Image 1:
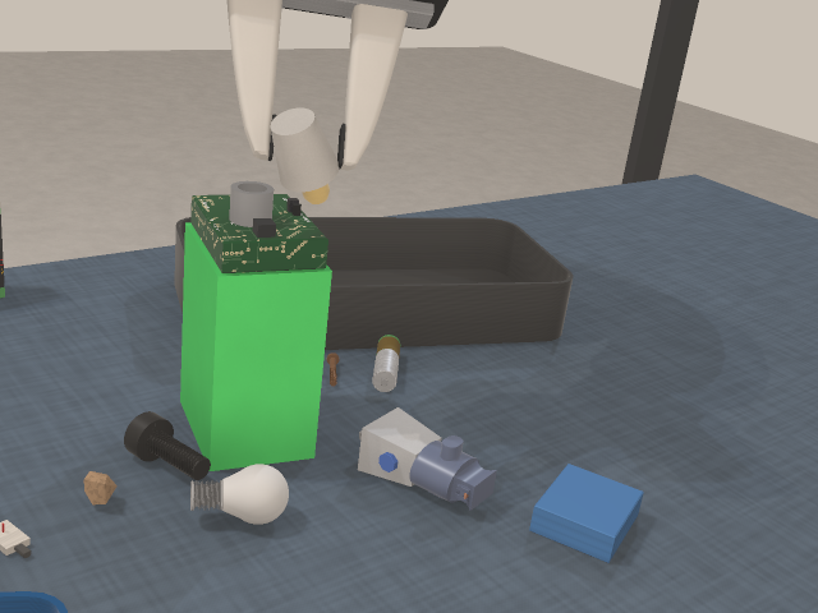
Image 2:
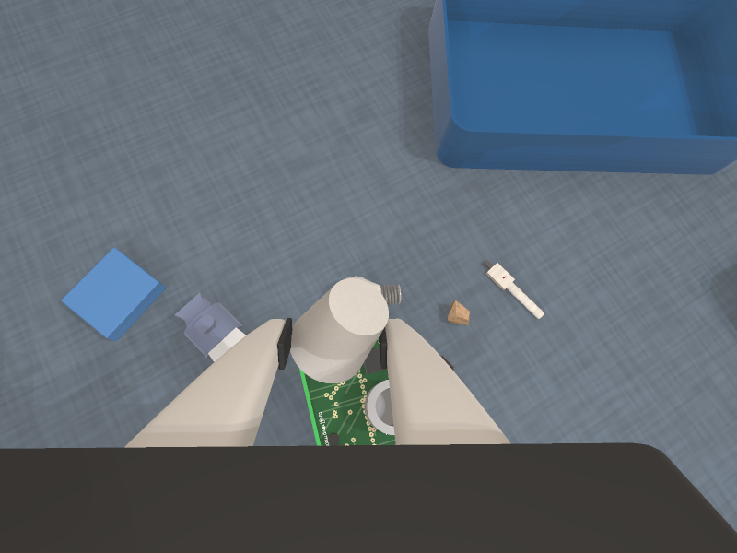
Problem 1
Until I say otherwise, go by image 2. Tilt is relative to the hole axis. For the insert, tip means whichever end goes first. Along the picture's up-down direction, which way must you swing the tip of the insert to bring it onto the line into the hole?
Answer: Upward
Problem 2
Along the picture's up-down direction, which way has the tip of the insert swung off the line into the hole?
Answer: Downward
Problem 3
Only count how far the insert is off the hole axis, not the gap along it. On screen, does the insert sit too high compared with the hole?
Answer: Yes
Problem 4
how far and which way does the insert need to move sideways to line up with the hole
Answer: 30.2 mm right
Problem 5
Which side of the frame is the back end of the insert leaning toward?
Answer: Right
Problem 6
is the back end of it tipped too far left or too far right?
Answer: right
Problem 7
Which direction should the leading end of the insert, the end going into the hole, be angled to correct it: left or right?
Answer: right
